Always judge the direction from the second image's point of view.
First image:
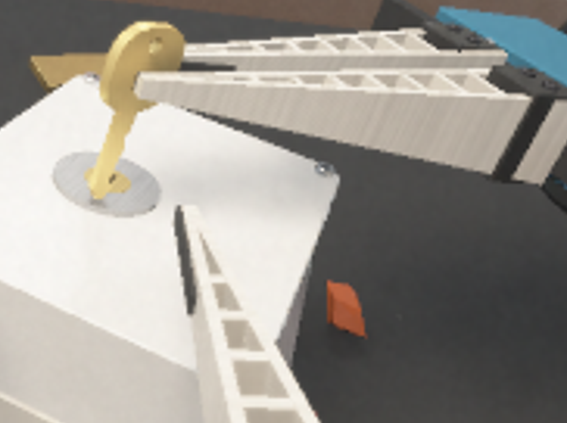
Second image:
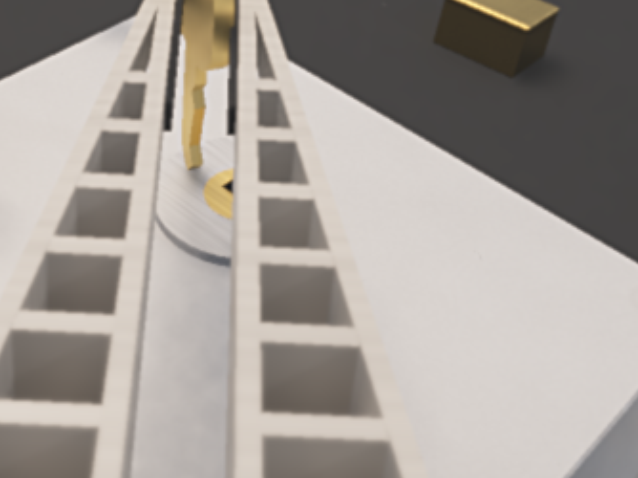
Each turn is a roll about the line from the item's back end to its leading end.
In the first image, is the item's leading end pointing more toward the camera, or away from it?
Away
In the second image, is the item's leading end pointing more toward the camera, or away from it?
Away
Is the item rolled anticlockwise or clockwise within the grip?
Anticlockwise
